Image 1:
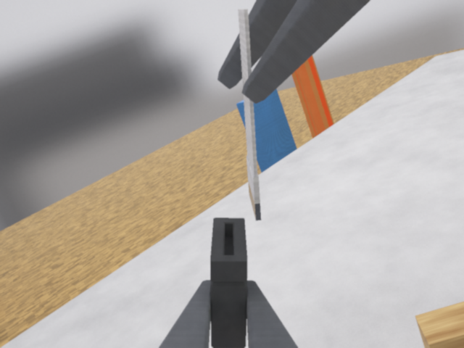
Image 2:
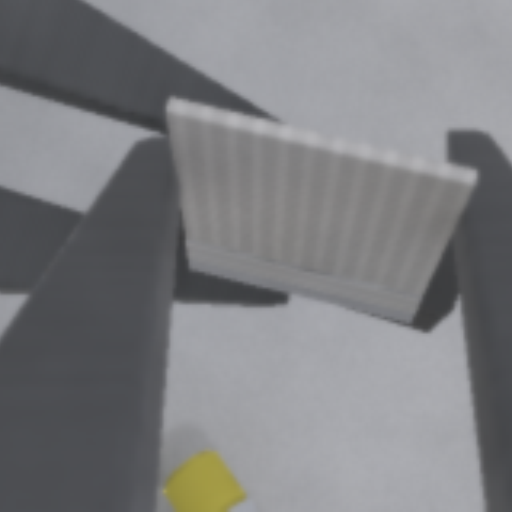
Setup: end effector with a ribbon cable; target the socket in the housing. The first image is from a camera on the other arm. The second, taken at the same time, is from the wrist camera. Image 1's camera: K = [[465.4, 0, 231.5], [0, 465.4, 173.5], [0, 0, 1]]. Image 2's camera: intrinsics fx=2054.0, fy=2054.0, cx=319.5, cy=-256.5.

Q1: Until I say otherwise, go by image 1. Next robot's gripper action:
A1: Tilt the ribbon cable's tail end 4° right, pivoting on its tip. Roll it 3° clockwise, as seen from its tail end. Shift the ribbon cable 5.9 mm left and 0.6 mm toward the camera. Then slide it straight in.
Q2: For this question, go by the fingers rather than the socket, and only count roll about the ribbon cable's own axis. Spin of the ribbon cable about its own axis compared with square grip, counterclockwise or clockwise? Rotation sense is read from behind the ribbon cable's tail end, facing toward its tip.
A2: clockwise
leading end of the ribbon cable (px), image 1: [254, 206]
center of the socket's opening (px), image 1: [228, 237]
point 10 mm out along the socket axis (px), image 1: [229, 198]
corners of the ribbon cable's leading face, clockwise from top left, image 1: [248, 194], [253, 193], [261, 220], [255, 220]
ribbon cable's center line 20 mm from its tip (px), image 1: [249, 122]
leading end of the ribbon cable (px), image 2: [301, 287]
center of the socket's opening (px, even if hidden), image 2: [319, 213]
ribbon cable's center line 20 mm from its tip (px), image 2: [309, 231]
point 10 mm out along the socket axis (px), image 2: [321, 195]
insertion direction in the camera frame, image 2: [-0.01, 0.33, 0.94]
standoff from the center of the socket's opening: 7.8 mm
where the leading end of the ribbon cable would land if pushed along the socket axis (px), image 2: [301, 296]
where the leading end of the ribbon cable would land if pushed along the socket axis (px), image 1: [253, 236]
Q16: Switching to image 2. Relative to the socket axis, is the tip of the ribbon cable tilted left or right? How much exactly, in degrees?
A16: 1° left
